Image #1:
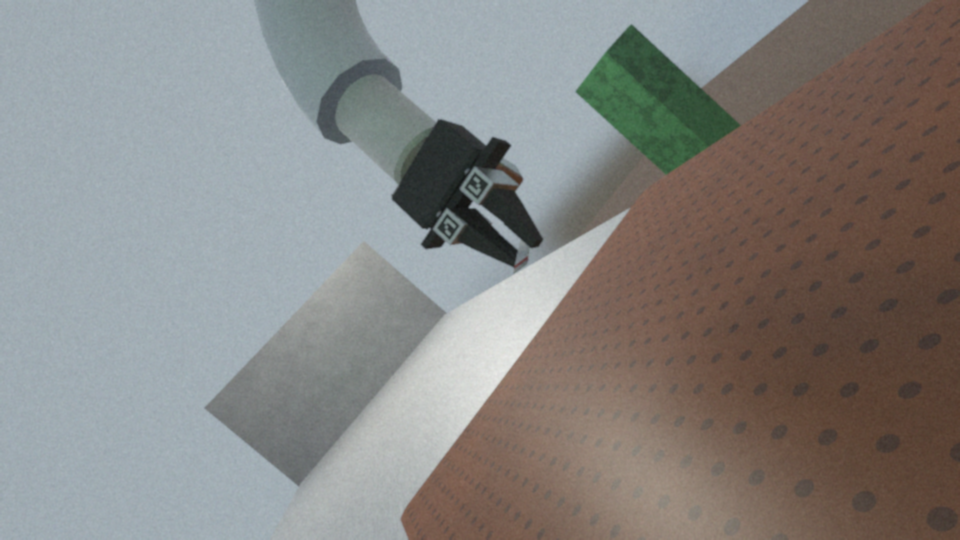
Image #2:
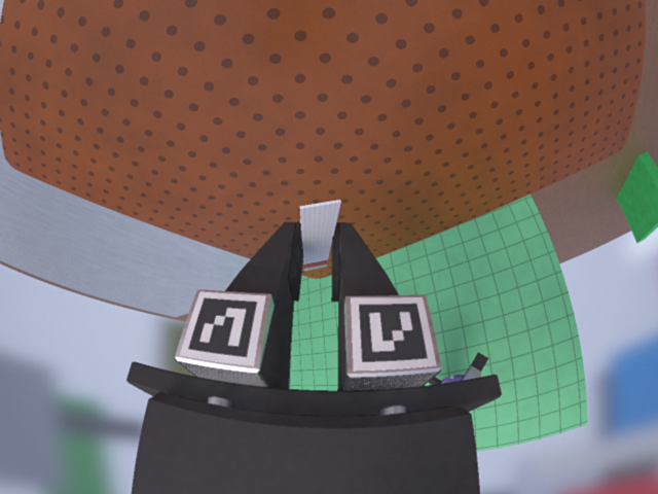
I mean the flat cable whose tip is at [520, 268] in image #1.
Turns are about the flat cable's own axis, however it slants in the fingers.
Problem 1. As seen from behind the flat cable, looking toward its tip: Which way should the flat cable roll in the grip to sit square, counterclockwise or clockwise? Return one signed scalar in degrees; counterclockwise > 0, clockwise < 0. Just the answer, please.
-13.6

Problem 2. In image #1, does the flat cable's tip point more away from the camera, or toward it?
toward

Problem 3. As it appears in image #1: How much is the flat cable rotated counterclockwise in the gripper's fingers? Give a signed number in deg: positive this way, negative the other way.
-13.6

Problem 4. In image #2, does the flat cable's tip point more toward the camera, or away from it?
away
